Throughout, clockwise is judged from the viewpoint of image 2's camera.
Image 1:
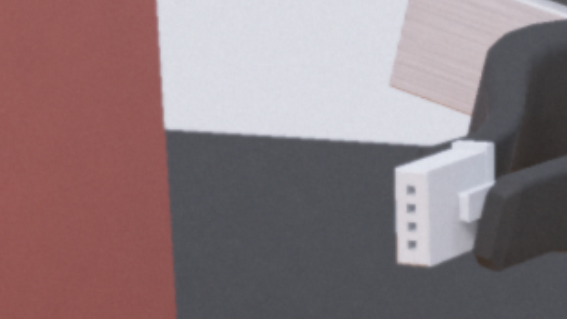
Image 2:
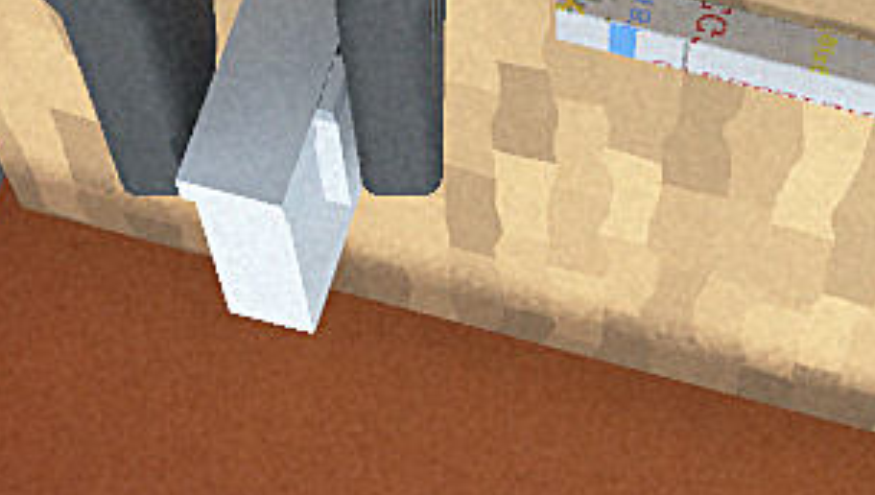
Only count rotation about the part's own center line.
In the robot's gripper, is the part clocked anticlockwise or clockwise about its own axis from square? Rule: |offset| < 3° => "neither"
clockwise
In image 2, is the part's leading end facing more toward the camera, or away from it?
away
